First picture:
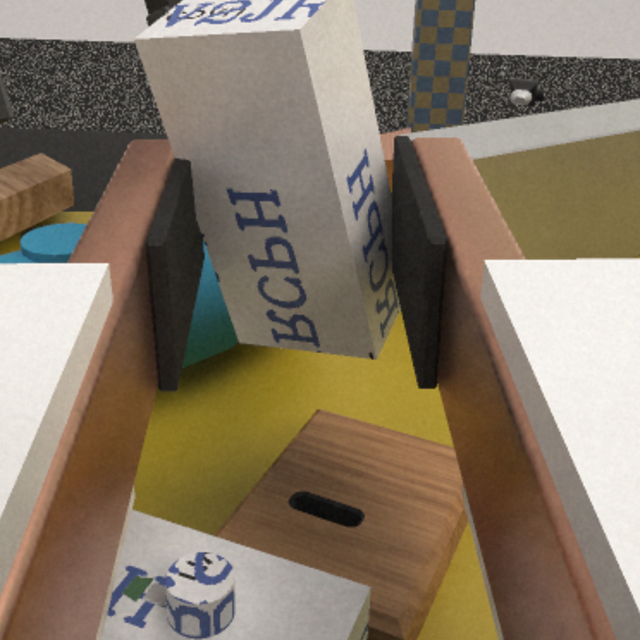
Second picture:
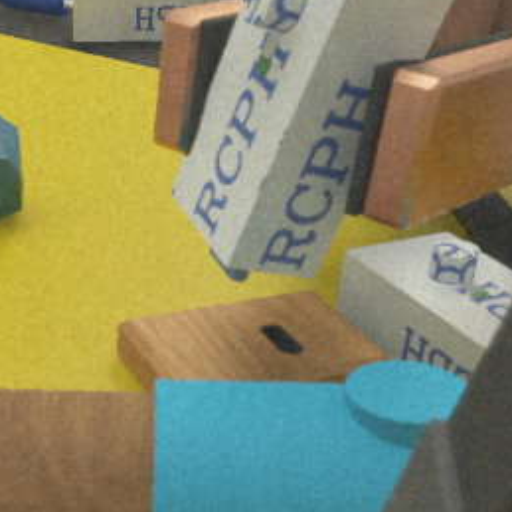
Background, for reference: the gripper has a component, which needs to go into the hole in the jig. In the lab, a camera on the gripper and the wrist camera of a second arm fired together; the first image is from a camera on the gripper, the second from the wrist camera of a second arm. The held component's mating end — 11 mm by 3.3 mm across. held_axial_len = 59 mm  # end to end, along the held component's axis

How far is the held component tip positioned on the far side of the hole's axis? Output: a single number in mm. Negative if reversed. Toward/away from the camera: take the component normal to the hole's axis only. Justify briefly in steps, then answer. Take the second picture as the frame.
The second picture: lower end at (226, 265), hole at (281, 338)
The first picture: lower end at (331, 341), hole at (326, 508)
Let g be the gap along the axis, d the offset away from the second picture's camera, and s the offset to the right in the second picture
s ≈ -11.3 mm
In the second picture it looks 11.3 mm out along the axis: 0.89 g + 0.45 d + 0.01 s = 11.3
In the first picture it looks 26.8 mm out along the axis: 0.77 g - 0.5 d - 0.41 s = 26.8
Solving: g = 19.8 mm, d = -13.8 mm
So: -13.8

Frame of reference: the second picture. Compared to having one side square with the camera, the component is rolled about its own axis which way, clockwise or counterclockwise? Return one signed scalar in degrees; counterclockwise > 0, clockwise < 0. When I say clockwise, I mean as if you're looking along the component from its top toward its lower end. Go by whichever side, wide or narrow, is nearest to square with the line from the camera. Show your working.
Across its lower end, its midline runs from (218, 264) to (234, 266)
Square to the camera, that would run from (218, 262) to (234, 269)
So it's rolled about 35° counterclockwise
So: 35

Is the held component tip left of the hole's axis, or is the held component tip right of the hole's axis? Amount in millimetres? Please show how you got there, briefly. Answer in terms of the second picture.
Lower end at (226, 265), hole at (281, 338)
Gap along the axis ≈ 19.9 mm
Pushed straight in, it lands at (216, 370)
Its miss has a component of 60.8 px left
Scale that way ≈ 5.41 px/mm
Offset = 60.8 / 5.41 = 11.2 mm
So: left, 11.2 mm

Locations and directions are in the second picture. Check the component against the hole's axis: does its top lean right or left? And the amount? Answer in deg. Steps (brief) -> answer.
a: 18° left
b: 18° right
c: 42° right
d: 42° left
Lower end at (226, 265)
30 mm back along its center line: (303, 89)
If it were straight, that would be at (243, 78)
The difference has a component of 61.3 px right
At about 6.61 px/mm, that's 61.3 / 6.61 = 9.3 mm
Its top leans asin(9.3 / 30) = 18° that way, so its lower end points left
So: b

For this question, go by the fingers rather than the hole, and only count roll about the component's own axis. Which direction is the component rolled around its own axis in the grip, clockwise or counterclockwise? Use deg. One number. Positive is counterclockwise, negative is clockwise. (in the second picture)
-24
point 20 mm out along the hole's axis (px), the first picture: (330, 400)
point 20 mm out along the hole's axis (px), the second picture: (295, 236)
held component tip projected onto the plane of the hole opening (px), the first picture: (327, 440)
